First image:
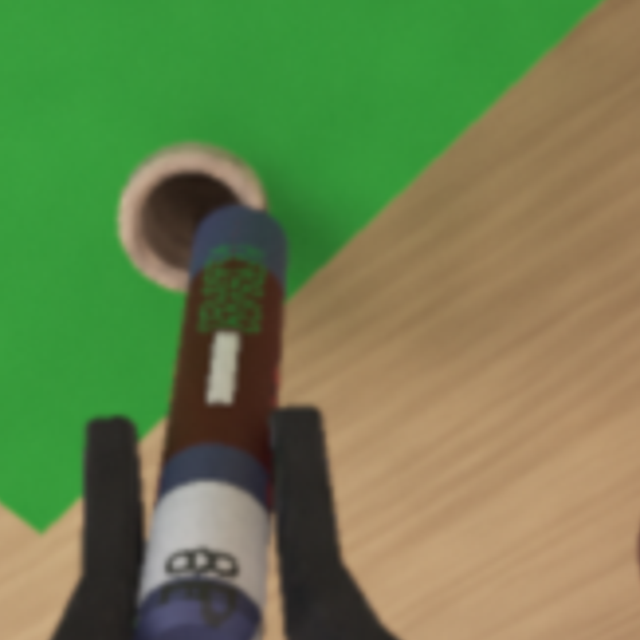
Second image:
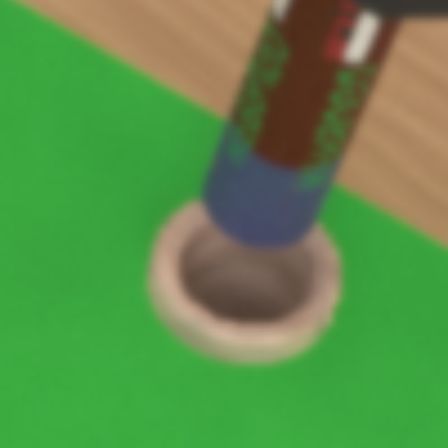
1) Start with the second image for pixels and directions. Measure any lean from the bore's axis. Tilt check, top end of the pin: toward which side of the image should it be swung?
Left
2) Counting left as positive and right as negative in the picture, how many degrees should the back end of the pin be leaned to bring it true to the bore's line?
5°
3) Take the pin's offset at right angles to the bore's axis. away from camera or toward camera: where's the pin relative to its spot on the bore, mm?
away from camera, 4.7 mm
